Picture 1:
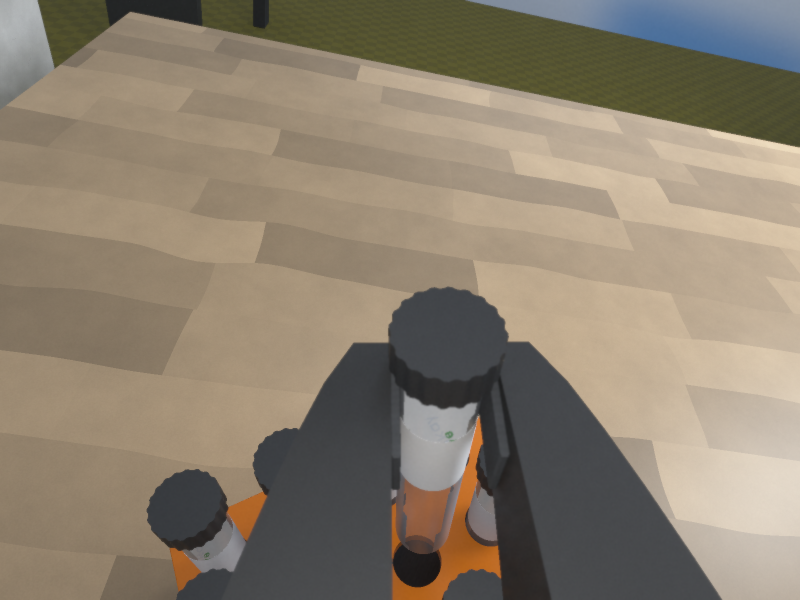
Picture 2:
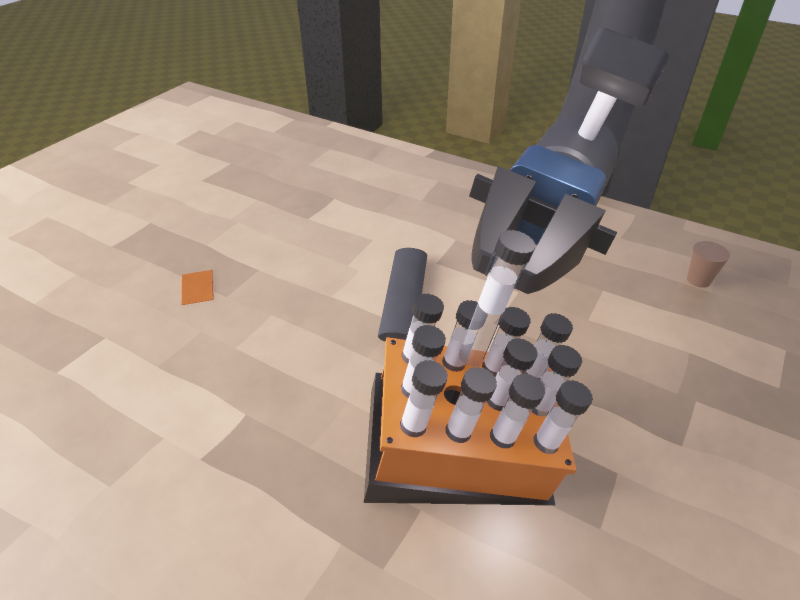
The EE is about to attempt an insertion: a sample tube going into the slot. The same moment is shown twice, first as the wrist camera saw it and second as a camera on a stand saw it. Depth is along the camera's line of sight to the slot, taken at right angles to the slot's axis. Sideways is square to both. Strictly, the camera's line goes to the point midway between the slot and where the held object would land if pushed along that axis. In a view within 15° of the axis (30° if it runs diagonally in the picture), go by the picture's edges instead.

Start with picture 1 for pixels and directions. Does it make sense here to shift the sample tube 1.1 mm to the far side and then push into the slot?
Yes. It's already straight, so go ahead.
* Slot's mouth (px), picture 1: [417, 560]
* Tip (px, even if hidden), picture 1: [422, 526]
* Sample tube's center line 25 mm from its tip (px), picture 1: [426, 497]
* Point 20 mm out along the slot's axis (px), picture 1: [419, 544]
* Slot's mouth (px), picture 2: [455, 395]
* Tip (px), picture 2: [470, 357]
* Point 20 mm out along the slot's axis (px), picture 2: [462, 378]
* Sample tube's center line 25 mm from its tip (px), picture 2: [480, 334]
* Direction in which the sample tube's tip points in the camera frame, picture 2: [-0.19, 0.73, 0.66]
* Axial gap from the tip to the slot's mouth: 42.3 mm
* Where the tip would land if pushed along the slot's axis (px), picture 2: [456, 394]
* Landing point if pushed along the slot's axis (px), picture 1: [417, 563]
